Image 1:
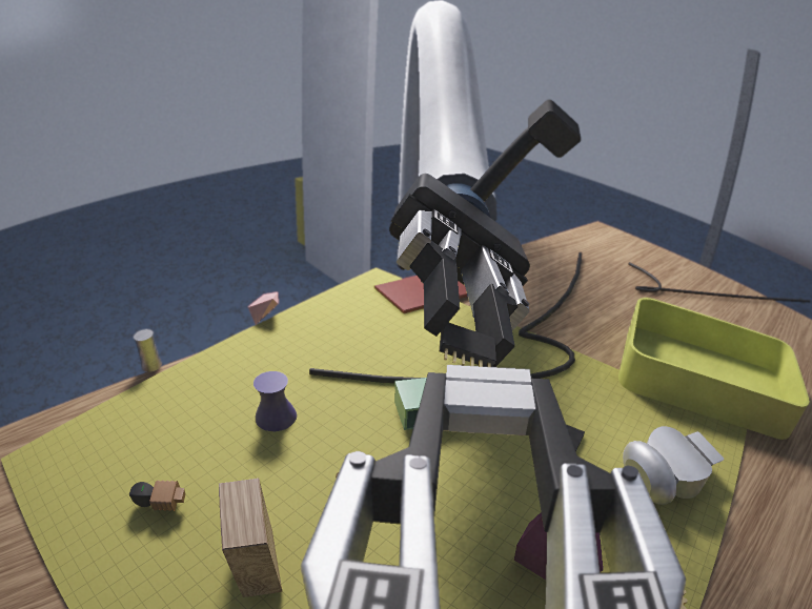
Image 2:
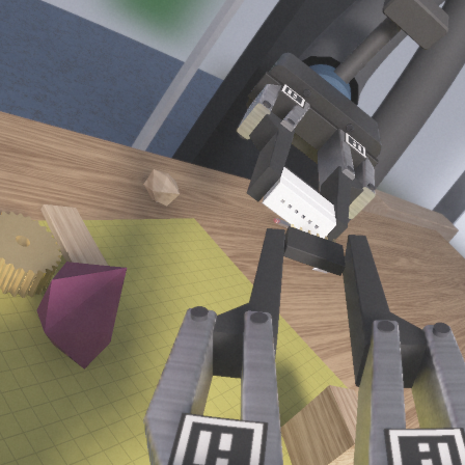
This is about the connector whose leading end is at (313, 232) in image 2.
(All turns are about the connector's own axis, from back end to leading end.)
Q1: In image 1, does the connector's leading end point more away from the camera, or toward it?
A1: Toward
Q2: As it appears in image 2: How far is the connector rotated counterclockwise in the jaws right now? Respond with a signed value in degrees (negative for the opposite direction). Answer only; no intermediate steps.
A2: -16
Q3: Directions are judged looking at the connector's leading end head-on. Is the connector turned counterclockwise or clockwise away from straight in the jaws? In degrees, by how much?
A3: Counterclockwise, 16°
